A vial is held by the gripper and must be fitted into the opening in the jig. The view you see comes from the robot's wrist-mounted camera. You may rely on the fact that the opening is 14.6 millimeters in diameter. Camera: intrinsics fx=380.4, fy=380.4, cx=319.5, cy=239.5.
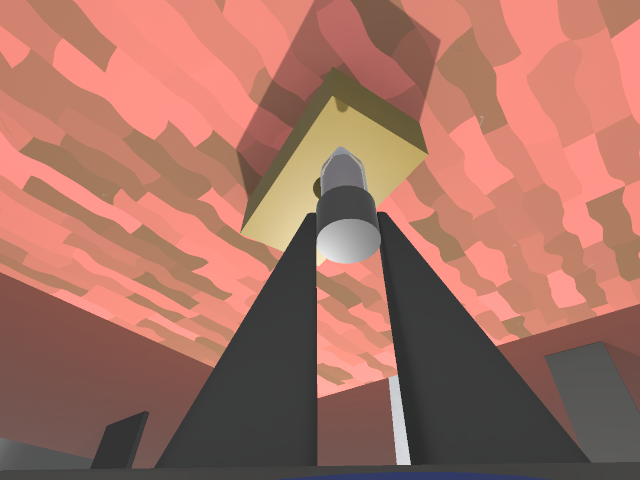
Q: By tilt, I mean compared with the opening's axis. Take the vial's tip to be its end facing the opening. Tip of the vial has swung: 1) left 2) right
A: 1

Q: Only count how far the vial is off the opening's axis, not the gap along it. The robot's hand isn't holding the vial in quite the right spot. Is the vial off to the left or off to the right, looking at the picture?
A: It's off to the right.

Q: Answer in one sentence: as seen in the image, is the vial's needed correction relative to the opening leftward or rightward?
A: Its needed correction is leftward.

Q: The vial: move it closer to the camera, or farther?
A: Farther

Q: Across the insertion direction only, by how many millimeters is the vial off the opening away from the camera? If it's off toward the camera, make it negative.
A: -23 mm

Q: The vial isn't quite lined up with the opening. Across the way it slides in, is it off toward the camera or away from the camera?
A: toward
